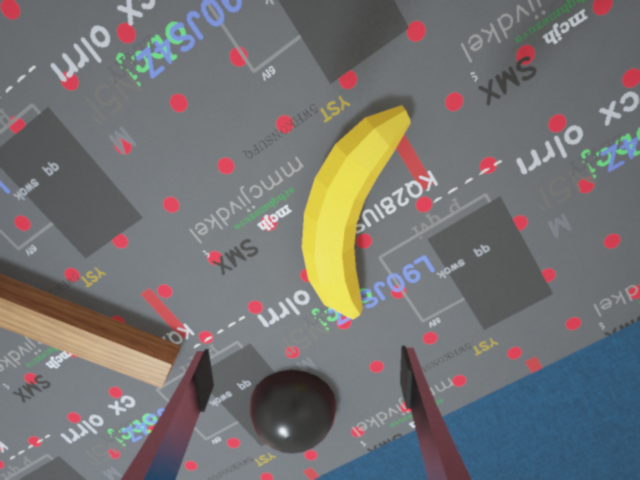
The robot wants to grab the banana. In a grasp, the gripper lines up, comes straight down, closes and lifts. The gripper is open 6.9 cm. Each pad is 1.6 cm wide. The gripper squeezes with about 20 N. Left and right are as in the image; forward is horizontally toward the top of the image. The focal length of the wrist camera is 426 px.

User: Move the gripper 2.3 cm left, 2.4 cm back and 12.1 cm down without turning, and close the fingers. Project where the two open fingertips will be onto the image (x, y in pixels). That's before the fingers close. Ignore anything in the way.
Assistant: (226, 280) and (332, 277)

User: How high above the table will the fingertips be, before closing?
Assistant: 1.3 cm

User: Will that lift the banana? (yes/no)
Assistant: no

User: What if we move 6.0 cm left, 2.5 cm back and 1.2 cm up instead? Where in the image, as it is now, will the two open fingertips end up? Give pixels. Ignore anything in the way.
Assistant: (45, 442) and (234, 440)

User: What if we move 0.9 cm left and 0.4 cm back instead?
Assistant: (187, 375) and (374, 372)
